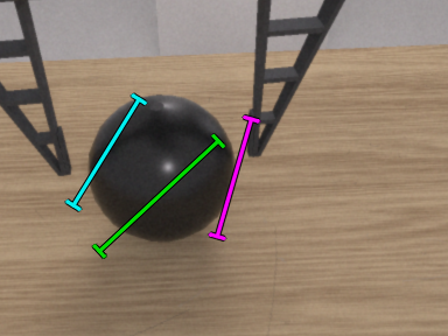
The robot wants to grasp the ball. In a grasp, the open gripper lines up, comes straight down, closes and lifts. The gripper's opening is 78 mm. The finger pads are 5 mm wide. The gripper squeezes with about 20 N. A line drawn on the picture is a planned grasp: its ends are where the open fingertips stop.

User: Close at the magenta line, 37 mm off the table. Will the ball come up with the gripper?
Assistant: No
